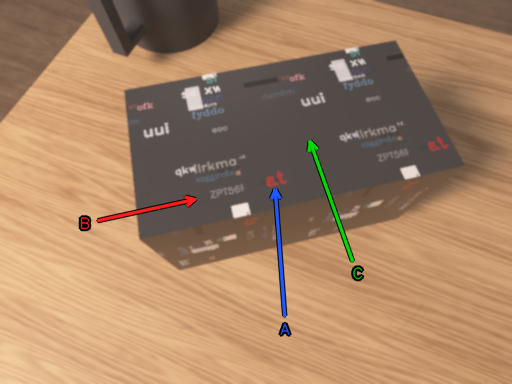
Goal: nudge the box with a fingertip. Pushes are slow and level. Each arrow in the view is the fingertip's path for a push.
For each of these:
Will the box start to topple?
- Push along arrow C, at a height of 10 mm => No
